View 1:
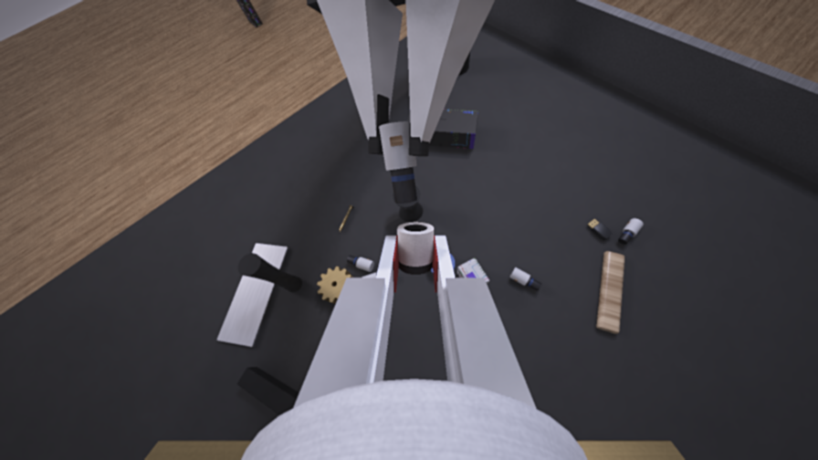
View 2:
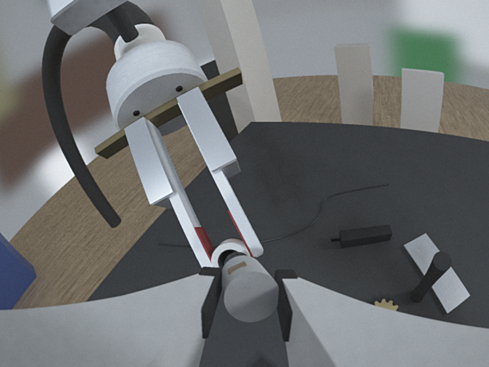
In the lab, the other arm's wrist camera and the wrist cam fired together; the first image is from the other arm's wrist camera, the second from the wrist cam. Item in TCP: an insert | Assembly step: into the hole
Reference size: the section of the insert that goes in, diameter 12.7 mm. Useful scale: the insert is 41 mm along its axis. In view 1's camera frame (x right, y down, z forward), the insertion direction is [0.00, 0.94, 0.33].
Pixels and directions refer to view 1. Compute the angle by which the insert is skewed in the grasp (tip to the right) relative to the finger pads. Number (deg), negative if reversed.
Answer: +9

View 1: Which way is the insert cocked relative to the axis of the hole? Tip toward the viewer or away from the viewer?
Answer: Toward

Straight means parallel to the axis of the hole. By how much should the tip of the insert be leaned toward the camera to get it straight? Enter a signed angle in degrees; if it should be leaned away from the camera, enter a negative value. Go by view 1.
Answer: -6°

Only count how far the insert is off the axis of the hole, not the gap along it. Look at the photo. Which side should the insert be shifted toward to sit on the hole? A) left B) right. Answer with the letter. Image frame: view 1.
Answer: B

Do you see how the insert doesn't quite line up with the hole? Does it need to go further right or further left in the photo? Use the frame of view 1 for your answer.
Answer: It needs to go further right.

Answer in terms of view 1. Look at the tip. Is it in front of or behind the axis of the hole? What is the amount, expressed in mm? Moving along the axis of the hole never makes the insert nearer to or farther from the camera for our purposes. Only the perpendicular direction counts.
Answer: Behind, 0.2 mm

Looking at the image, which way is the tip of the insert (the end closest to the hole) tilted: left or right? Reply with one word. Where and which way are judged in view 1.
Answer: right

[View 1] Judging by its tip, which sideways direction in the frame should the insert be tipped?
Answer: Left
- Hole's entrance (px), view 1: x=415, y=227
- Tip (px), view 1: x=406, y=201
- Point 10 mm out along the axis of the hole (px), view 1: x=415, y=211
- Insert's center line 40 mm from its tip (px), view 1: x=395, y=127
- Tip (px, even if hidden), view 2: x=237, y=264
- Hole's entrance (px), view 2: x=230, y=261
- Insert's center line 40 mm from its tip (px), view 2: x=251, y=296
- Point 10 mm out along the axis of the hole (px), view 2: x=228, y=266
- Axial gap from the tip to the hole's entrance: 15.7 mm
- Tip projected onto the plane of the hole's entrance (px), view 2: x=239, y=257
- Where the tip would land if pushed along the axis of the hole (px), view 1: x=406, y=227

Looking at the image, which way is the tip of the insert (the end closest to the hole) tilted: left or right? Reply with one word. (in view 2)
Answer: left

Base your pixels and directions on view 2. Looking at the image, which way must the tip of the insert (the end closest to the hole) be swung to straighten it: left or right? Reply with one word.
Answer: right
